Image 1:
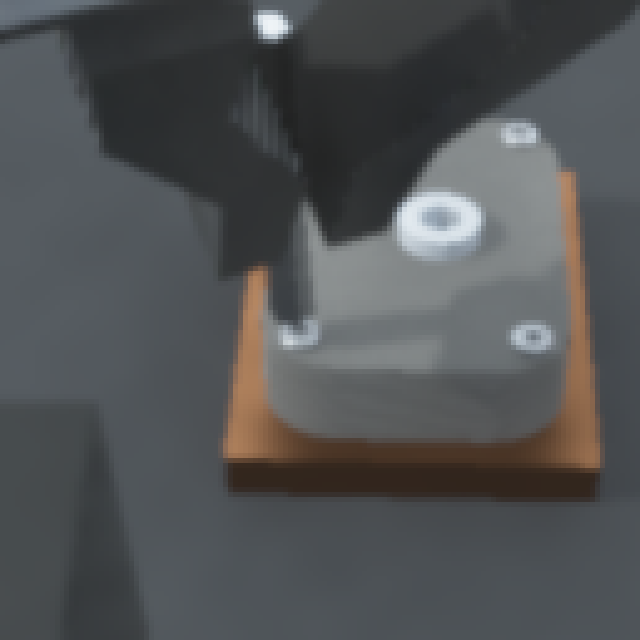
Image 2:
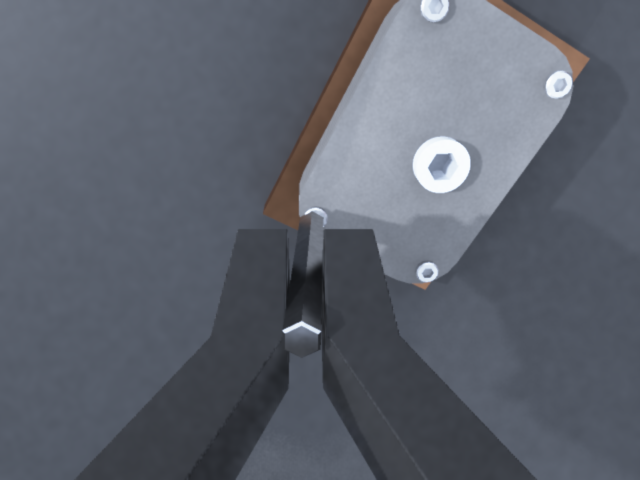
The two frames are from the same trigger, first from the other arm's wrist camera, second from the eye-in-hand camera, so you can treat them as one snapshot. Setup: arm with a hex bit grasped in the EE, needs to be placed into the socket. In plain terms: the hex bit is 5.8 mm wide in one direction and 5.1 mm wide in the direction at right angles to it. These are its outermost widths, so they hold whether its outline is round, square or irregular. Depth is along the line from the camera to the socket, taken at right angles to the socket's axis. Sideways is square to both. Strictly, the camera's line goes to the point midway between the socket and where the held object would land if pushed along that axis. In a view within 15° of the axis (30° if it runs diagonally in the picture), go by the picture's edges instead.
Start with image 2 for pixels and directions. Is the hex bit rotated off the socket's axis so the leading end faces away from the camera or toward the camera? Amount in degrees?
Away, 2 degrees
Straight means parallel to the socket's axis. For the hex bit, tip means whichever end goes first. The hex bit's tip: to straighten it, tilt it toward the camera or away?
Toward, by 2°.
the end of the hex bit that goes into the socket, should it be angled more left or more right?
left
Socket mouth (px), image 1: (440,217)
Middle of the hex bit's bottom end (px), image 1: (292,315)
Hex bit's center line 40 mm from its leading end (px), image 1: (265,47)
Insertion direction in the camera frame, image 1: [-0.04, 0.72, 0.69]
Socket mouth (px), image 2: (443,166)
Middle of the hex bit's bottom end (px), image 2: (311,223)
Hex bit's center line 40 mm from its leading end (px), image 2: (302,328)
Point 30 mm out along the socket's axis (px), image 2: (497,221)
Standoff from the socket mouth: 1.2 mm
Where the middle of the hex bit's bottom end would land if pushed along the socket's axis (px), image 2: (311,220)
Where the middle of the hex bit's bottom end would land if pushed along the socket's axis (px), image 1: (292,322)
